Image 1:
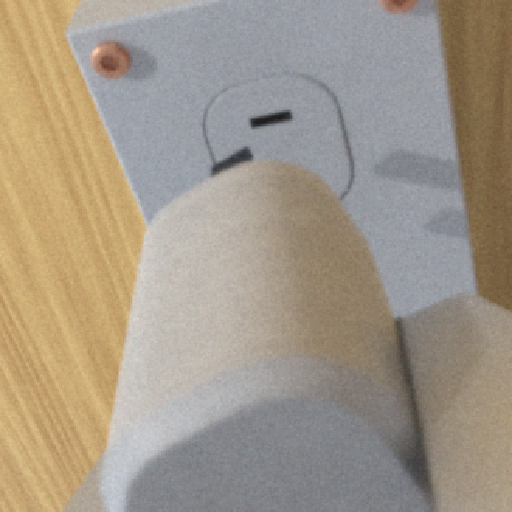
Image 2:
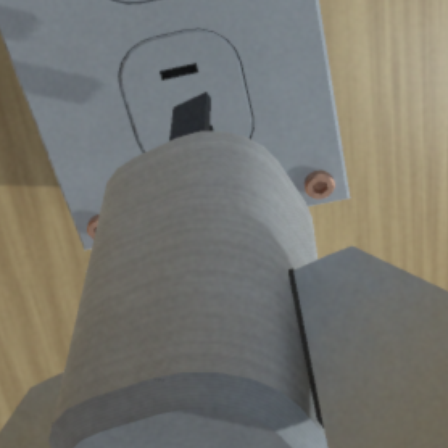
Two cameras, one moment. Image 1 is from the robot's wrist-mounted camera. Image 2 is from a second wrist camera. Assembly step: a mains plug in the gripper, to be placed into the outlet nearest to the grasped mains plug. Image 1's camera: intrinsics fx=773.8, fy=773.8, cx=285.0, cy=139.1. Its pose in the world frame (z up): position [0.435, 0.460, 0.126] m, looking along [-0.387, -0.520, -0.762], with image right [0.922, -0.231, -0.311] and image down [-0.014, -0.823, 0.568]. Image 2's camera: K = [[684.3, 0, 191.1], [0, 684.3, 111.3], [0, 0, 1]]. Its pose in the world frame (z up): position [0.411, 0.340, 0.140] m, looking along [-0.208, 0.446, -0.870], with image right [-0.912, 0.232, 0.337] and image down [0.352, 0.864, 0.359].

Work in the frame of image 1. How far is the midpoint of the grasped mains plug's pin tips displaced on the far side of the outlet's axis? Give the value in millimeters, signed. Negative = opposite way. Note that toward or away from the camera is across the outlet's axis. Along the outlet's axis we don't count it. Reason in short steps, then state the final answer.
Image 1: tip at [254, 191], outlet at [280, 152]
Image 2: tip at [211, 128], outlet at [187, 103]
Let g be the gap along the axis, d the offset away from image 1's camera, and s the offset to the right in image 1
s ≈ -4.1 mm
In image 1 it looks 5.8 mm out along the axis: 0.54 g + 0.84 d + 0.03 s = 5.8
In image 2 it looks 4.3 mm out along the axis: 0.45 g - 0.89 d = 4.3
Solving: g = 10.3 mm, d = 0.4 mm
So: 0.4
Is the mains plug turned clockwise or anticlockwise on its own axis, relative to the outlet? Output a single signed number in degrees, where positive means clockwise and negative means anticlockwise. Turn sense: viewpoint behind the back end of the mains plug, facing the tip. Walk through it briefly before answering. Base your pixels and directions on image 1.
Across its tip, its midline runs from [236, 201] to [272, 180]
Matched to the outlet, that would run from [234, 196] to [274, 186]
So it's rolled about 17° anticlockwise
So: -17
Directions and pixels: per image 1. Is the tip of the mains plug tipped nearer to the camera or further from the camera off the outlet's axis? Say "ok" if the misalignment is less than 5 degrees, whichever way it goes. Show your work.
If it were straight, the mains plug would be seen about 36° from end-on
It's seen about 28° from end-on
Its back end leans 36 - 28 = 8° nearer to the camera, so its tip points further from the camera
So: further
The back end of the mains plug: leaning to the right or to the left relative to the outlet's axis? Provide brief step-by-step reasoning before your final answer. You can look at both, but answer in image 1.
Tip at [254, 191]
50 mm back along its center line: [275, 444]
If it were straight, that would be at [249, 495]
The difference has a component of 27.0 px to the right
At about 10.64 px/mm, that's 27.0 / 10.64 = 2.5 mm
Its back end leans asin(2.5 / 50) = 3° that way, so its tip points to the left
So: right
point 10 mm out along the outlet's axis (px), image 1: [281, 188]
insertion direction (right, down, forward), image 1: [-0.02, -0.53, 0.85]
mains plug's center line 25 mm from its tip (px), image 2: [207, 237]
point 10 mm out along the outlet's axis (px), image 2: [187, 129]
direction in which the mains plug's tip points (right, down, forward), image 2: [0.05, -0.58, 0.82]
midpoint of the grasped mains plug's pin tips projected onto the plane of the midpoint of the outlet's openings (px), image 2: [210, 101]
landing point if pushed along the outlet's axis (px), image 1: [255, 154]
